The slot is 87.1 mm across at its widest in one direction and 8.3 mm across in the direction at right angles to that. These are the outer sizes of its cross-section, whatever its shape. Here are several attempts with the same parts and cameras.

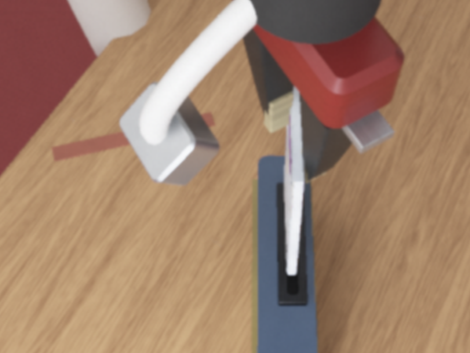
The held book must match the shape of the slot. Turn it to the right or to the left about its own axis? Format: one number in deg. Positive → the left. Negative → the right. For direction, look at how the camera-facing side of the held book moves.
0

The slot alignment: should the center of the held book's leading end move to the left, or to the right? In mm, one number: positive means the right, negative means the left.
2
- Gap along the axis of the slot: 2 mm

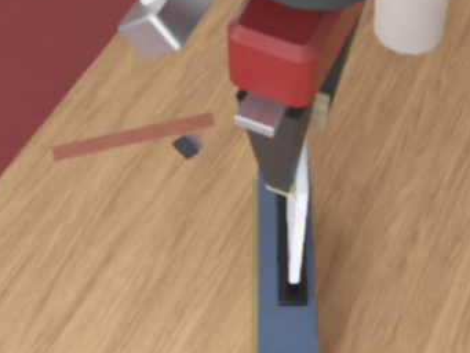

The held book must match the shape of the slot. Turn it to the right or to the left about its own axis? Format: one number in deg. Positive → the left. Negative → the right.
0

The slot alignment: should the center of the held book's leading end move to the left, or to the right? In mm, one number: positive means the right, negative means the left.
0
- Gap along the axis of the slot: 17 mm

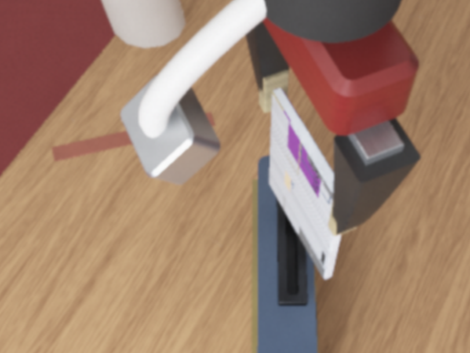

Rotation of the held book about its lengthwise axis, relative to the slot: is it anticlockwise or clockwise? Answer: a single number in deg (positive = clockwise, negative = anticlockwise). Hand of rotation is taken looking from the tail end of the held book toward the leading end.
-26

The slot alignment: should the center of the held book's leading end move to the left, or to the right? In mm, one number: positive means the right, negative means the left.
-5
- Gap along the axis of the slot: 13 mm

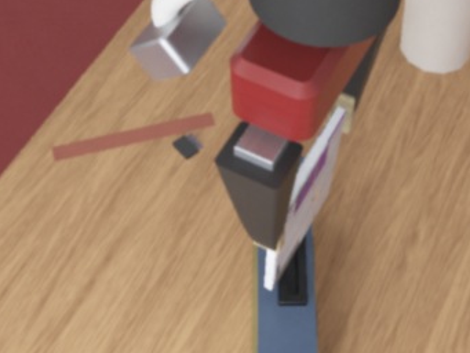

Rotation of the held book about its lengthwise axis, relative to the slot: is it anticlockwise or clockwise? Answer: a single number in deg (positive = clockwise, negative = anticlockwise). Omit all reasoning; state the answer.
29

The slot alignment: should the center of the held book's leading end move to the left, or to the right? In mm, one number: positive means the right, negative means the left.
-4
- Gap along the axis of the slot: 13 mm

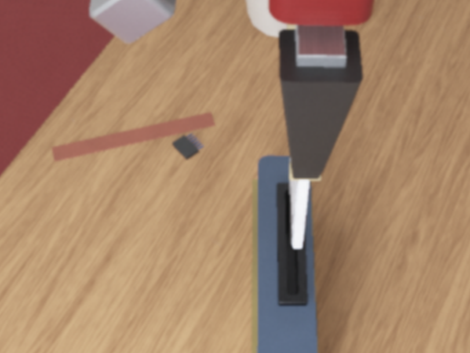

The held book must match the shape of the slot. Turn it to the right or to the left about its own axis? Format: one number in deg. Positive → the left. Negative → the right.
0

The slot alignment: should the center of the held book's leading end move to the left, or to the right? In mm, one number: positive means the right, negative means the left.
0
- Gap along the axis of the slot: 65 mm

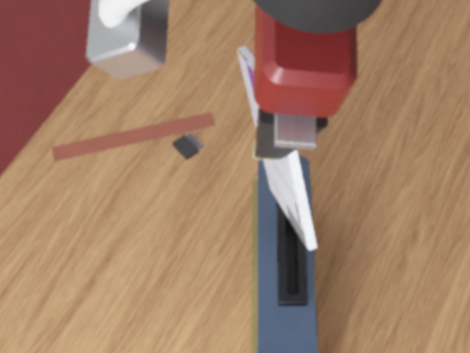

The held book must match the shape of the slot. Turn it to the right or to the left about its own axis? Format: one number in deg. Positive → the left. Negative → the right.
19

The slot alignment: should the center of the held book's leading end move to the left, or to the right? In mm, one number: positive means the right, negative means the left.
1
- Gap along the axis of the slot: 37 mm

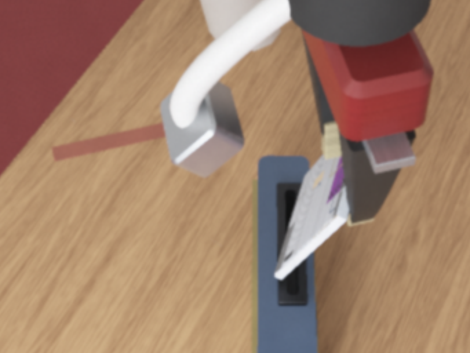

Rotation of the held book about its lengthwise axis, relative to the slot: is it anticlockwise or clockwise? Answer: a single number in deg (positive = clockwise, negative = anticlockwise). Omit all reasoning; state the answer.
16

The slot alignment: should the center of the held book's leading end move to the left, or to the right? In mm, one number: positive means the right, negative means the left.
-1
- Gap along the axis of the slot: 9 mm
